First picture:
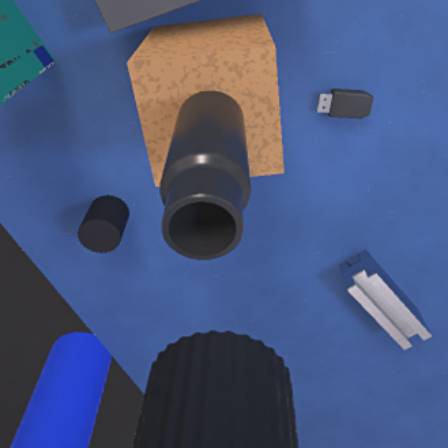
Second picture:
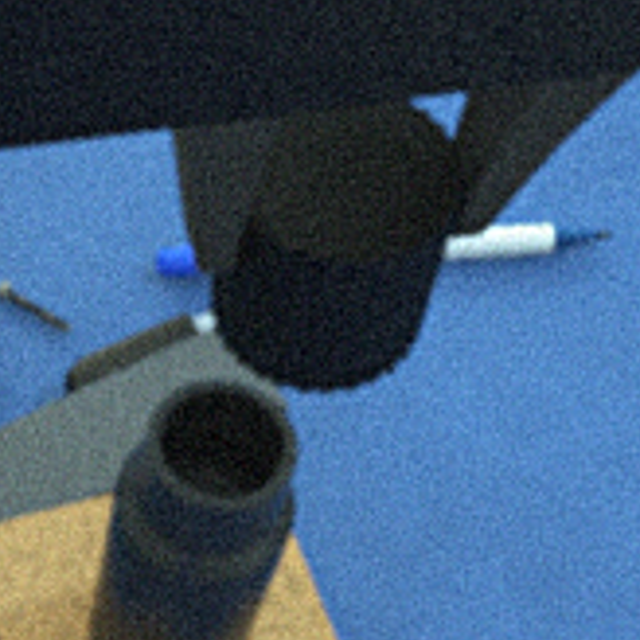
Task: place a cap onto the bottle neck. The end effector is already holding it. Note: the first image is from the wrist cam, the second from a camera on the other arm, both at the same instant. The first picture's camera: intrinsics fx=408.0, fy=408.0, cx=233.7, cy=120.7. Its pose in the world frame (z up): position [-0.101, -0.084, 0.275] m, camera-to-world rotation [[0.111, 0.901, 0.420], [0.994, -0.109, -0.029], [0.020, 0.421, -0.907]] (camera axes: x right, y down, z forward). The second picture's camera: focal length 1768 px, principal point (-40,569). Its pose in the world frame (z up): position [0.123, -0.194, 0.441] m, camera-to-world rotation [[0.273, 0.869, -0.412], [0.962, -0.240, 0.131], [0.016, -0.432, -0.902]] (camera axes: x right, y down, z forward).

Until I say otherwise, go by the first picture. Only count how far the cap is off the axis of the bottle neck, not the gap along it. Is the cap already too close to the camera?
No

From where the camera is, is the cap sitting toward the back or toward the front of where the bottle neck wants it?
back

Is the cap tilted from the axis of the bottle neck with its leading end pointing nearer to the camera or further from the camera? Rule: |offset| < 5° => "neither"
neither

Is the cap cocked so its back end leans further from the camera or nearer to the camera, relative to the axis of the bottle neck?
Nearer

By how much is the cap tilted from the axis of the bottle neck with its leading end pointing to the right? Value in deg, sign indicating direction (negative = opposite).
3
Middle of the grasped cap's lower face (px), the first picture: (220,383)
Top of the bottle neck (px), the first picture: (202,229)
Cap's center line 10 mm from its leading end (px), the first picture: (217,430)
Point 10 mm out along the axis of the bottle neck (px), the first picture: (200,251)
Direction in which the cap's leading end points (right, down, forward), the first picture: [0.02, -0.37, 0.93]
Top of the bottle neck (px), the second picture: (222,442)
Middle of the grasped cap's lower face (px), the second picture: (315,306)
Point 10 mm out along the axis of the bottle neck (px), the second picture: (231,413)
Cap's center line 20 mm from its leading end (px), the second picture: (334,221)
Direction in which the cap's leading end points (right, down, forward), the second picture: [0.04, 0.48, 0.88]
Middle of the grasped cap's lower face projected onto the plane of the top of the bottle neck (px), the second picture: (262,459)
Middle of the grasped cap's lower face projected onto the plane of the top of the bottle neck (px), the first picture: (221,239)

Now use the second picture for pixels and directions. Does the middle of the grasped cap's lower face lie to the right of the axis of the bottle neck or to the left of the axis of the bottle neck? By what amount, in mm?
7.6 mm right

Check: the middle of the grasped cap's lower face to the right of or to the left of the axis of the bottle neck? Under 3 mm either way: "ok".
Right
